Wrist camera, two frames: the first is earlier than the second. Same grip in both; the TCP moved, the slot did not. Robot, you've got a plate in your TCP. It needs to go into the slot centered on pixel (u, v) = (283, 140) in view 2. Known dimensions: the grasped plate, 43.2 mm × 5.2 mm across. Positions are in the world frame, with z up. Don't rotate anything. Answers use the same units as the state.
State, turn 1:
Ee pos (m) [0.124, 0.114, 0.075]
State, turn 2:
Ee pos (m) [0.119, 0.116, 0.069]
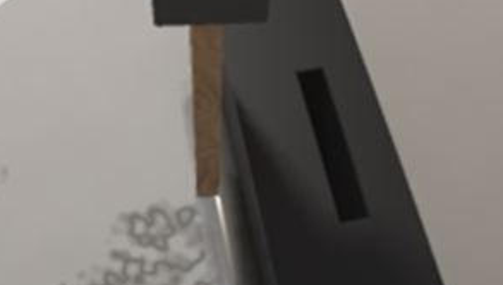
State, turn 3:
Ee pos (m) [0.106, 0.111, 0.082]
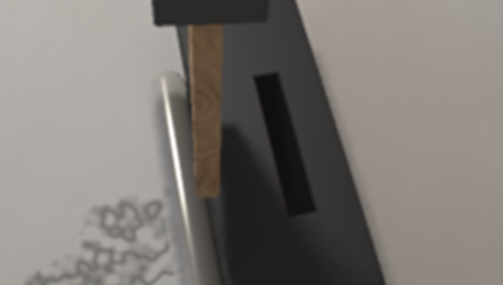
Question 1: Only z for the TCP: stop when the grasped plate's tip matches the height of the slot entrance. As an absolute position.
[0.106, 0.111, 0.065]
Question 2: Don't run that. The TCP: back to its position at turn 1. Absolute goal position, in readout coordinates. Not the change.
[0.124, 0.114, 0.075]
